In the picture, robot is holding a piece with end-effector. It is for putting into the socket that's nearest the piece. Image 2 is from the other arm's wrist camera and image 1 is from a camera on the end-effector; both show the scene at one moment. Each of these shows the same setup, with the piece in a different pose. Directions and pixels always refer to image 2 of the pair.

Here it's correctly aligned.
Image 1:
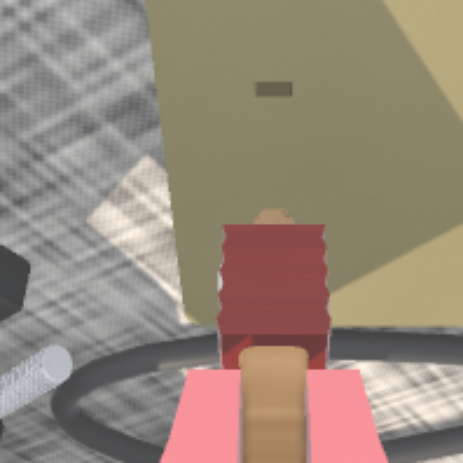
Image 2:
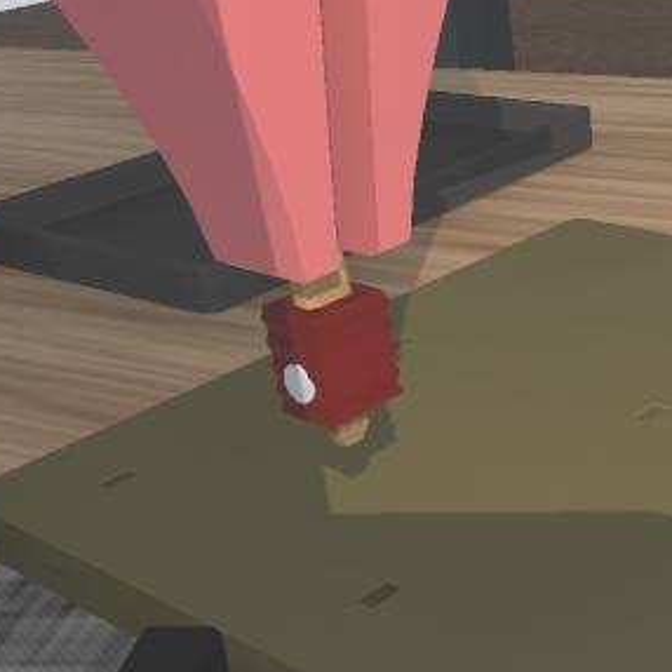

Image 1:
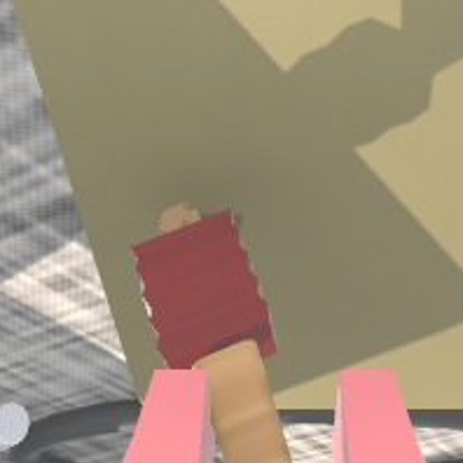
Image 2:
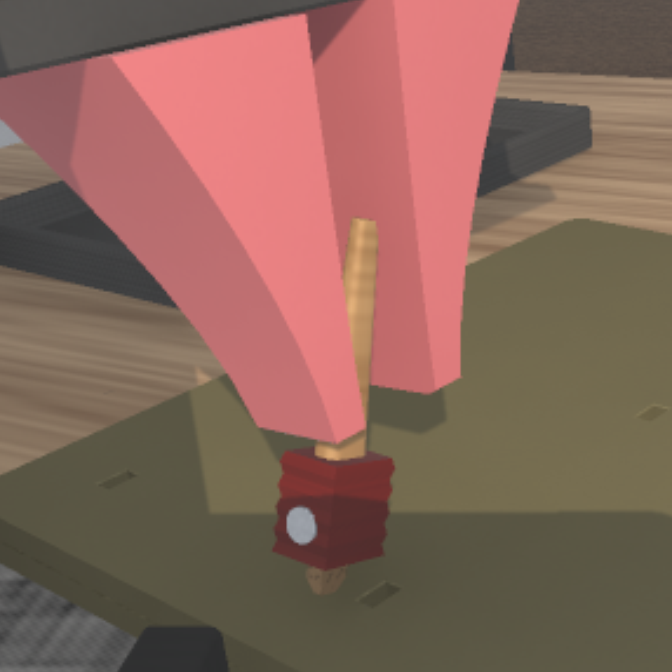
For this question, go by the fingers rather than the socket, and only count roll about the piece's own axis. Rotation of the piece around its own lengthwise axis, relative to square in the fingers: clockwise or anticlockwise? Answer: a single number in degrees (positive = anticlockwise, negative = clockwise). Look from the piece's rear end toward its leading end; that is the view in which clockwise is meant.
6
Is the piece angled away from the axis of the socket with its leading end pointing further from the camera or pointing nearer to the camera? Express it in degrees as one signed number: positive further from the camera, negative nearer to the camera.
-12
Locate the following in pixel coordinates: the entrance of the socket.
(379, 593)
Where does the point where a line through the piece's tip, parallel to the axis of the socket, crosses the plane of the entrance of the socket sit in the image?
(326, 600)
